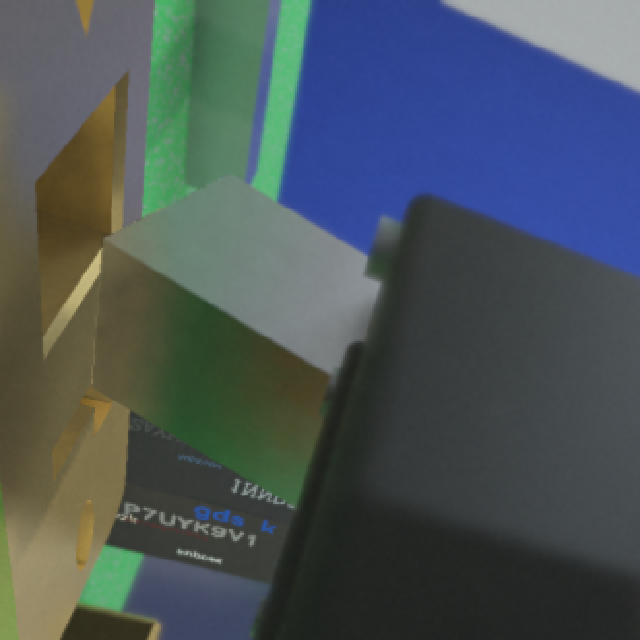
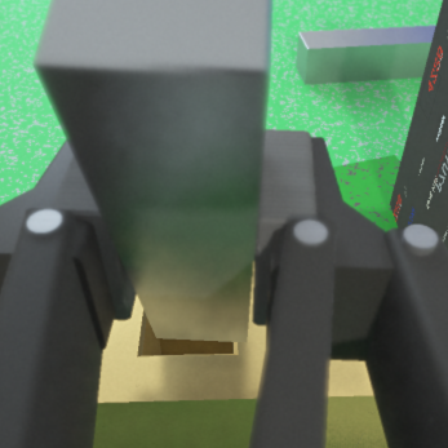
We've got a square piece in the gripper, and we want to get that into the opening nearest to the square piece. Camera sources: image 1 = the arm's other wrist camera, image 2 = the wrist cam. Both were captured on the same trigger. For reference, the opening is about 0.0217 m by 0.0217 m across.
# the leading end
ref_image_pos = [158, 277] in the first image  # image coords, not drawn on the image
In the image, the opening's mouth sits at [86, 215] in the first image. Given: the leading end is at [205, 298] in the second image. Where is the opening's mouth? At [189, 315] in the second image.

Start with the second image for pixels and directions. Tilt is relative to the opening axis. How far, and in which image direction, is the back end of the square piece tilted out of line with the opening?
2° to the left

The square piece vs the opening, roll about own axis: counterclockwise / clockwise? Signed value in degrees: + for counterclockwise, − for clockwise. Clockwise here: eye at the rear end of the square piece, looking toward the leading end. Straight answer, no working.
-4

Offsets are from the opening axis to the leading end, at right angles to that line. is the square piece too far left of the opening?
no

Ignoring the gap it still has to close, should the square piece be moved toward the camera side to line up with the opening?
No

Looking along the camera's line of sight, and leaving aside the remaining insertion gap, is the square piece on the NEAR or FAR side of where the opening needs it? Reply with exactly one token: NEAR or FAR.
NEAR

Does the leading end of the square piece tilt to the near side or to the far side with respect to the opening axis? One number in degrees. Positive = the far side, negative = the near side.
20

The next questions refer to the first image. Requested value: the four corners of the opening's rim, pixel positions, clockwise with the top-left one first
[125, 80], [119, 236], [47, 348], [40, 185]

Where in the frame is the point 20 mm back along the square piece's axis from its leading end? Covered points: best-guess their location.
[308, 366]

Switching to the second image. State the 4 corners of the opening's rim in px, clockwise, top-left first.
[150, 283], [232, 282], [233, 351], [141, 353]

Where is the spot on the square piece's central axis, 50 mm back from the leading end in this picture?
[191, 191]

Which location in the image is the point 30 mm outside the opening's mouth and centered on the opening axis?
[182, 229]

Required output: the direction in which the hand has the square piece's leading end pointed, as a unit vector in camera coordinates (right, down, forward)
[-0.04, 0.45, 0.89]

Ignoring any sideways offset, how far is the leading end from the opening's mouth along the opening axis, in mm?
8 mm

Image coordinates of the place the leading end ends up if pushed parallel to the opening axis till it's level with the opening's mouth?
[206, 319]

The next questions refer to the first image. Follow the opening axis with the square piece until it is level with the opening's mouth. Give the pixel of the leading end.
[81, 252]
